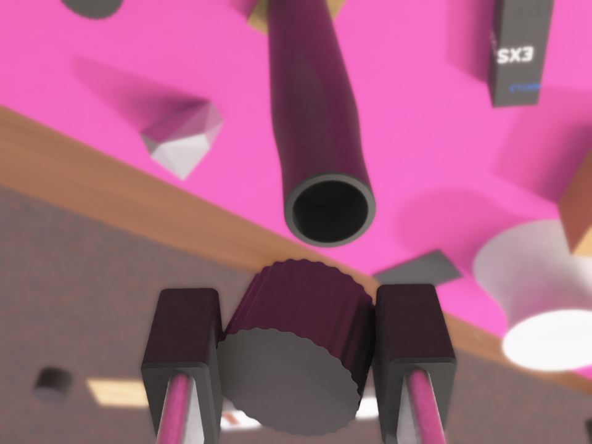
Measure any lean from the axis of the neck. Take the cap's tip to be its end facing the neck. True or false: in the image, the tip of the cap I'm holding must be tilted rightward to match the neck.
False

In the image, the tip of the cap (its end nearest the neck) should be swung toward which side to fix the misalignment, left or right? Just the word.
left

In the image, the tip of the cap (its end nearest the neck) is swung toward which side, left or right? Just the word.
right

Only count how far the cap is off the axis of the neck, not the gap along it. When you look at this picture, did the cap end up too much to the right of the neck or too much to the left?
left

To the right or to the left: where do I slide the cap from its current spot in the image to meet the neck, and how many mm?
To the right, 5.4 mm

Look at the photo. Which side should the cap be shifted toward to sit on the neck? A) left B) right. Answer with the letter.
B

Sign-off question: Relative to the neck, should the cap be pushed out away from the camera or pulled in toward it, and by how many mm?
In toward the camera, 5.7 mm
